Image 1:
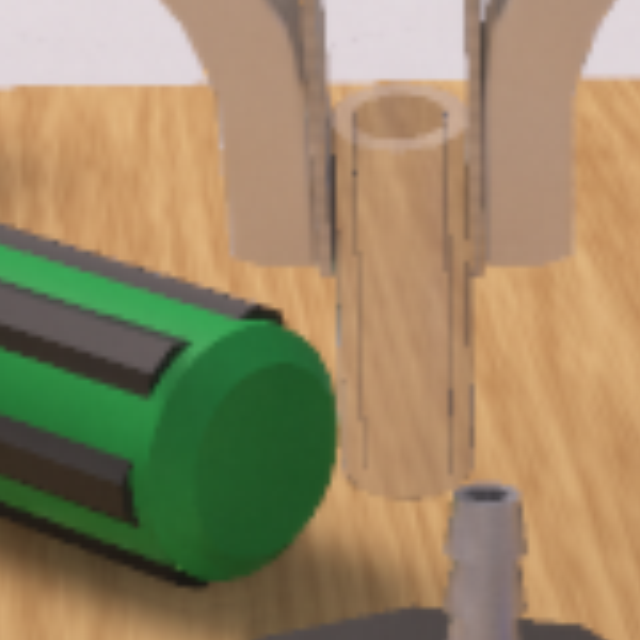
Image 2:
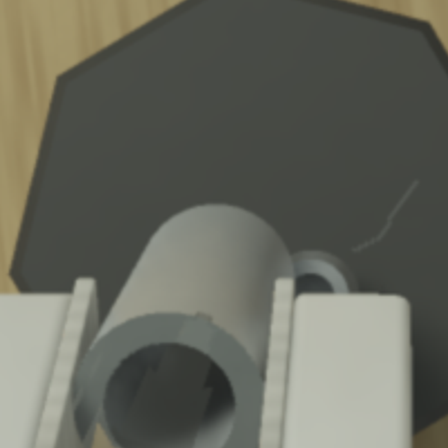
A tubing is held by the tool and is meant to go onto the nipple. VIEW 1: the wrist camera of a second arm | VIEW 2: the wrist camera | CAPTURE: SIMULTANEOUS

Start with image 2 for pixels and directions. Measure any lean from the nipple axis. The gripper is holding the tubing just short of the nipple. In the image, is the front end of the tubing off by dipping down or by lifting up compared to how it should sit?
up
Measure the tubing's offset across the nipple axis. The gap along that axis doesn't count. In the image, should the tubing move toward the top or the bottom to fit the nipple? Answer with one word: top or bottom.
bottom
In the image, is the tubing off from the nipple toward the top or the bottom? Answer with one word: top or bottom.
top
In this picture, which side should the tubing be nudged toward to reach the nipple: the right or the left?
It should be nudged toward the right.
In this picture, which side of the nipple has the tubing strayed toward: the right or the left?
It has strayed toward the left.
